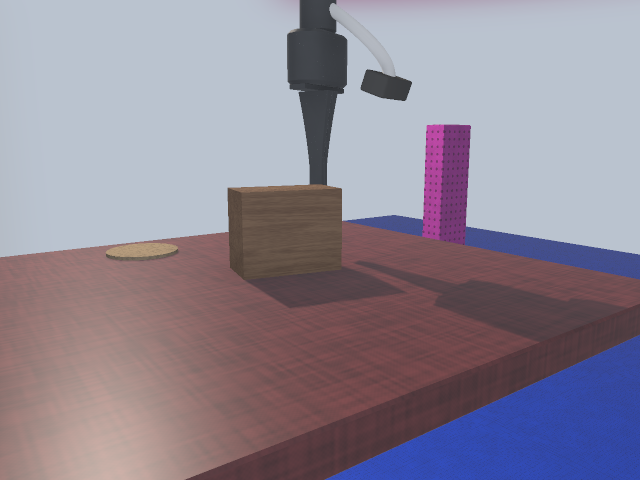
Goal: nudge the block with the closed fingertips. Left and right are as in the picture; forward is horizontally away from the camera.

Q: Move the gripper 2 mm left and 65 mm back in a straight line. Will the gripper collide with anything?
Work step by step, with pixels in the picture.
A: Path of the gripper's tip: (318, 185) to (316, 190)
Height above the table: 82 mm to 82 mm
After 44 mm, a finger hits the block at (320, 184).
Answer: Yes
